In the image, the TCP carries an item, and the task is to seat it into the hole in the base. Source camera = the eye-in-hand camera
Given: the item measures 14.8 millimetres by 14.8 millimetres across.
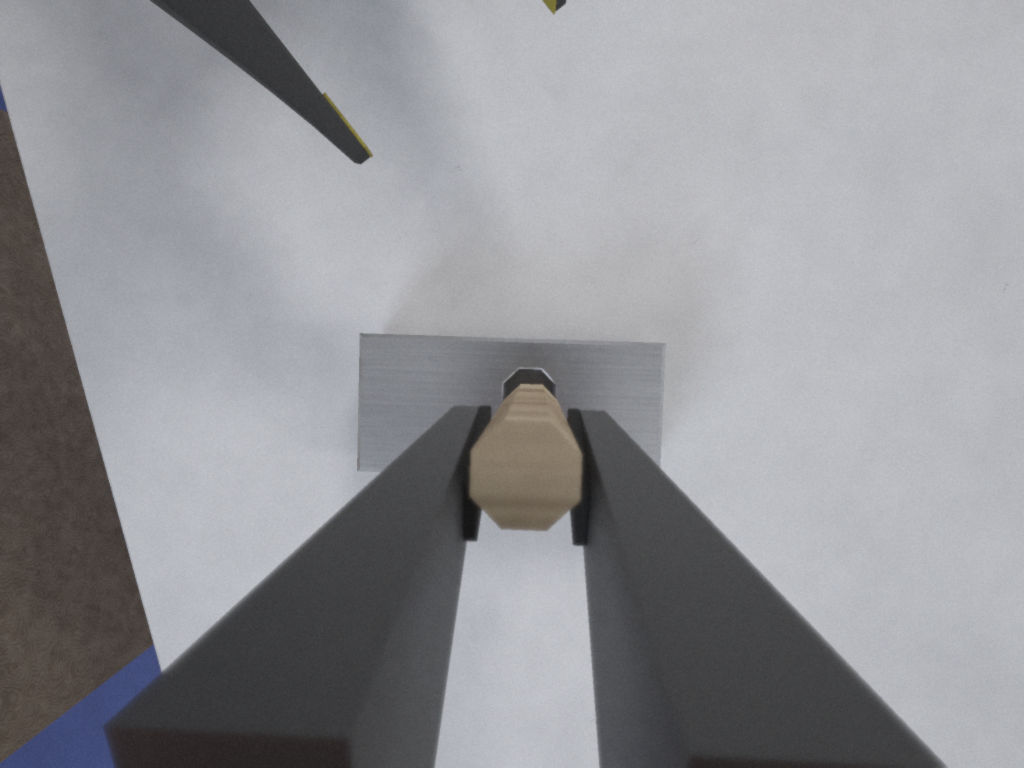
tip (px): (530, 410)
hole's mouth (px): (529, 395)
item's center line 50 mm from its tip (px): (529, 433)
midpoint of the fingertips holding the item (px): (528, 430)
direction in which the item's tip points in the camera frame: [0.04, -0.05, 1.00]
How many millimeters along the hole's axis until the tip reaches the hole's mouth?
Unclear from nearly end-on: probably 25 to 47 mm. A side view would help.
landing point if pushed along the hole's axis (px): (530, 402)
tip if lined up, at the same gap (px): (528, 402)
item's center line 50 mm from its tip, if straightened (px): (530, 433)
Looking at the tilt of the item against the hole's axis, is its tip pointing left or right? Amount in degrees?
0°
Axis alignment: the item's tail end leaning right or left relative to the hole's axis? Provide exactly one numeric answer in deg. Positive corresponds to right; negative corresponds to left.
0
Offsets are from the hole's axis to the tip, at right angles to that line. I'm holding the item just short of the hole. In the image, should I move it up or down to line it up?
up
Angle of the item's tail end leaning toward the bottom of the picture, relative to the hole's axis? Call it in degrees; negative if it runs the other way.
0
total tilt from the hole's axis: 0°
